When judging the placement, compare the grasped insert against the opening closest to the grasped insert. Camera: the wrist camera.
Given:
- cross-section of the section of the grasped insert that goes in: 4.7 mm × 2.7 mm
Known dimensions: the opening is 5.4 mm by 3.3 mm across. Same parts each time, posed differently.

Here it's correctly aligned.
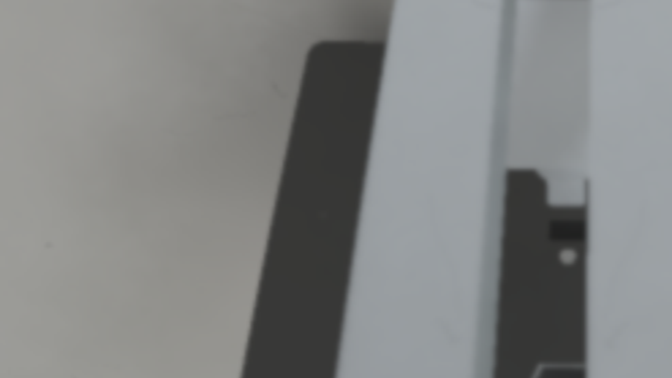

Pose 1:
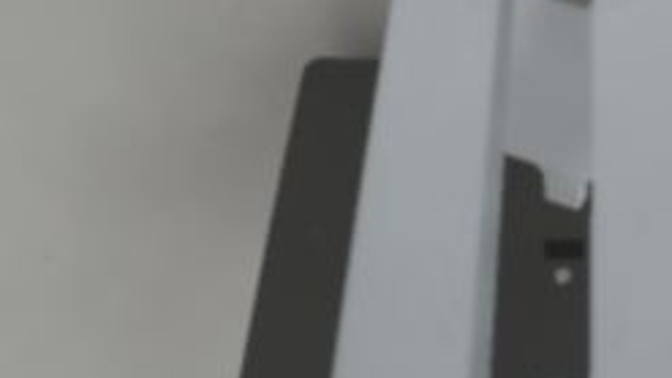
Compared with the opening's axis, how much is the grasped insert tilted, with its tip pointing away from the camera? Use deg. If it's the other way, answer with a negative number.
0

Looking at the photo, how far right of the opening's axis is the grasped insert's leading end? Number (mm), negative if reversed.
1

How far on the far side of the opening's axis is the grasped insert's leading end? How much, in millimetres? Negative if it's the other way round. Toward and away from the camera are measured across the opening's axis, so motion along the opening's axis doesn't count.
2

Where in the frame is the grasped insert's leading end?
(566, 197)

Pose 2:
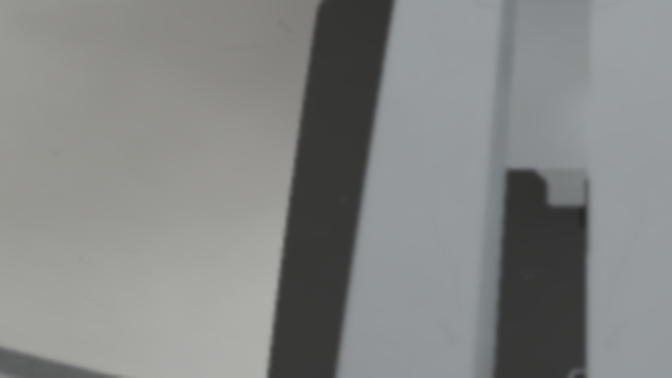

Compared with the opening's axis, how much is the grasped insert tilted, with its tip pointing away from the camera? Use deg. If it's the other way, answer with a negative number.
-11

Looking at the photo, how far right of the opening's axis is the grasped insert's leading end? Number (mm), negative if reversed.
-4

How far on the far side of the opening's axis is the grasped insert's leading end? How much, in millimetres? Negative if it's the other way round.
3

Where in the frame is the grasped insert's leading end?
(567, 197)

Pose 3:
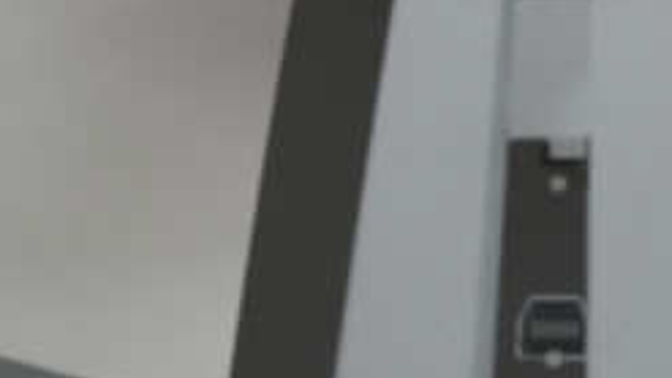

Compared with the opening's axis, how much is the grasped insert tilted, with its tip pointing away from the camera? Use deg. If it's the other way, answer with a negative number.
0

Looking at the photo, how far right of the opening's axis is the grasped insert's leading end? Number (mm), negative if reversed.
1

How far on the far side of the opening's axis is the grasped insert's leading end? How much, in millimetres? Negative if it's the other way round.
-1

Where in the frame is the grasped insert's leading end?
(568, 149)

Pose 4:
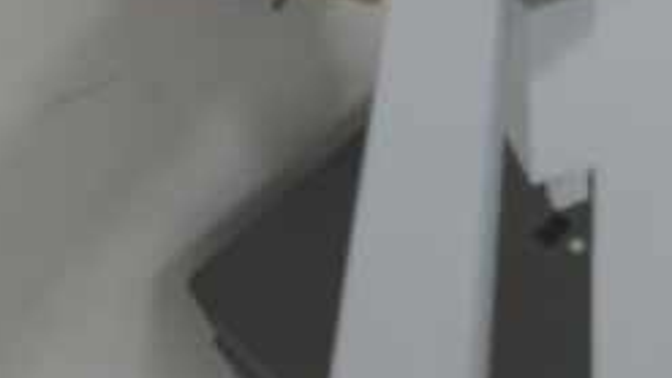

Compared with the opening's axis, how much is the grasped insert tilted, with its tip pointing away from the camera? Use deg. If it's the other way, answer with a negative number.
-1

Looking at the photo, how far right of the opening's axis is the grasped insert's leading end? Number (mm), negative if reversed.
3

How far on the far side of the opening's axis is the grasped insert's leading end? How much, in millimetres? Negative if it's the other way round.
-2

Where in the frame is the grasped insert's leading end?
(568, 197)

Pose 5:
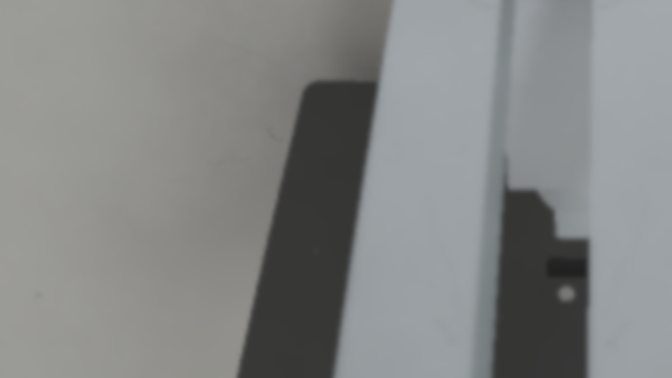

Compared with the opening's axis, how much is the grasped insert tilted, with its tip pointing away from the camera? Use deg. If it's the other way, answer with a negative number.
-2

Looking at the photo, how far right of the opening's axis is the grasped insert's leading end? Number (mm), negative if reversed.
1

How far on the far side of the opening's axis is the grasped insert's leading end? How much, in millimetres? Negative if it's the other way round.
0

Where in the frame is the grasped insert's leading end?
(575, 230)

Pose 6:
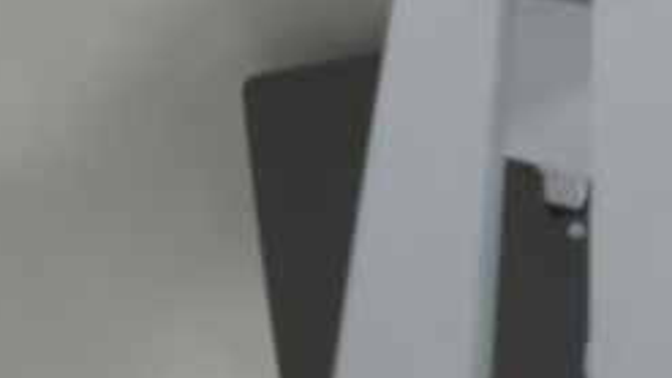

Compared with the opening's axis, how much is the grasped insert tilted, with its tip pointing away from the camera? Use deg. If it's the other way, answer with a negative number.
0

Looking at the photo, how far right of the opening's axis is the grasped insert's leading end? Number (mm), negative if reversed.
0

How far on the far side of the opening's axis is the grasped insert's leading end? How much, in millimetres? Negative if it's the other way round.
-1

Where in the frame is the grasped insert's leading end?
(566, 197)

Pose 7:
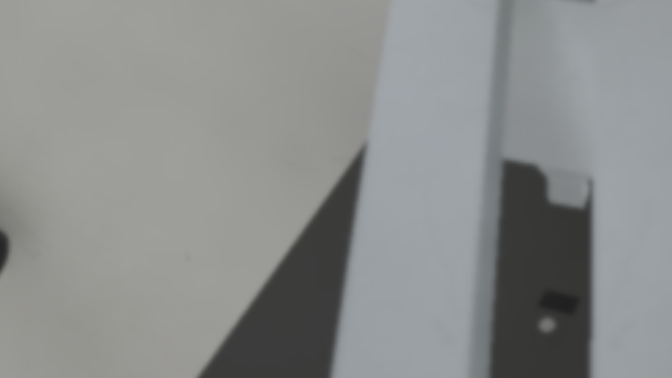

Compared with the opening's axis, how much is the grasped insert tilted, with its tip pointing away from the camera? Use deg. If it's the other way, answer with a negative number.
10

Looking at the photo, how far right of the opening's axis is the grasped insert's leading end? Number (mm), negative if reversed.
3

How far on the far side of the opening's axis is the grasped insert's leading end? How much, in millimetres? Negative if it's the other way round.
4

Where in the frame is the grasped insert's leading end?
(568, 198)
